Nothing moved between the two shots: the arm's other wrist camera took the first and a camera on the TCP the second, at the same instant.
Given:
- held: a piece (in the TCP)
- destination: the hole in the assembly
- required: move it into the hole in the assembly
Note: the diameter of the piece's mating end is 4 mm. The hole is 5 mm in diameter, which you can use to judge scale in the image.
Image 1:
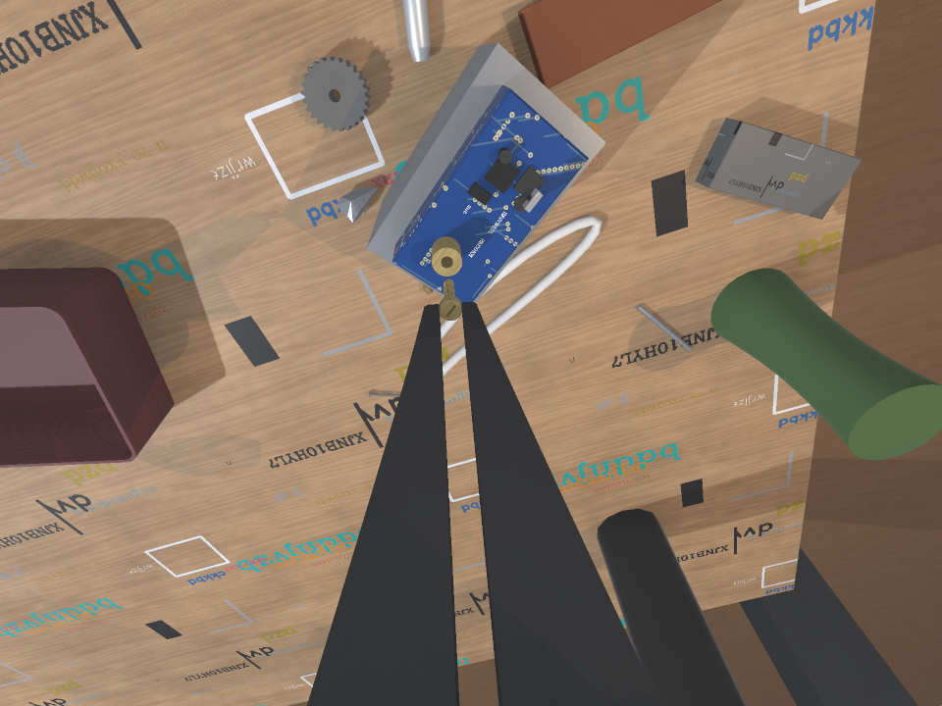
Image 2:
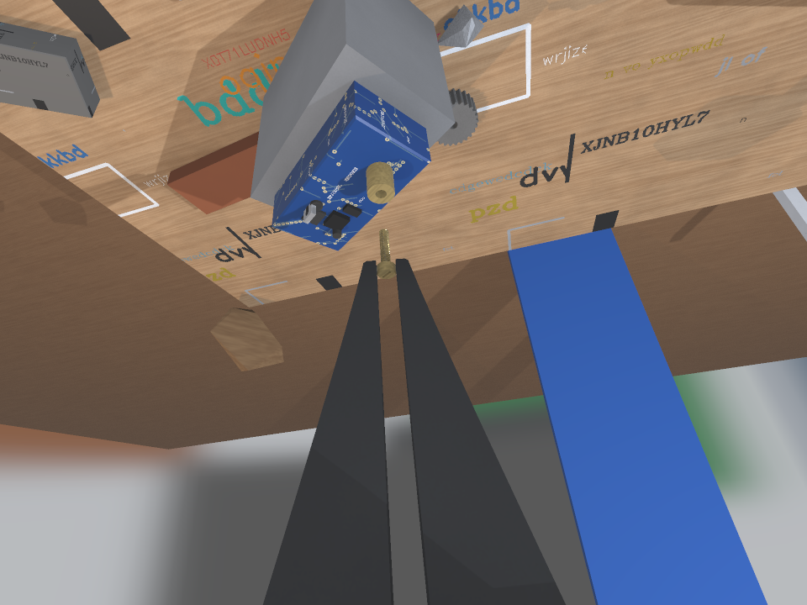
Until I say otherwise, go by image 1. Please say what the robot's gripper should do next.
It's lined up and straight, so push it straight in.
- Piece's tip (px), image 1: (448, 283)
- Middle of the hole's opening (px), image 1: (447, 262)
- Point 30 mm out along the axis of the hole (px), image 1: (449, 294)
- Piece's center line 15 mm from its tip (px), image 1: (450, 302)
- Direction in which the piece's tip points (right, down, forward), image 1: [-0.07, -0.55, 0.83]
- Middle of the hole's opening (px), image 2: (381, 194)
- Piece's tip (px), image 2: (383, 231)
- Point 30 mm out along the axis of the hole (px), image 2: (385, 249)
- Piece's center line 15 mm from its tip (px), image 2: (385, 261)
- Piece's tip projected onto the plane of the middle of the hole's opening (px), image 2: (381, 194)
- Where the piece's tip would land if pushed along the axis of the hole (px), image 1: (447, 262)
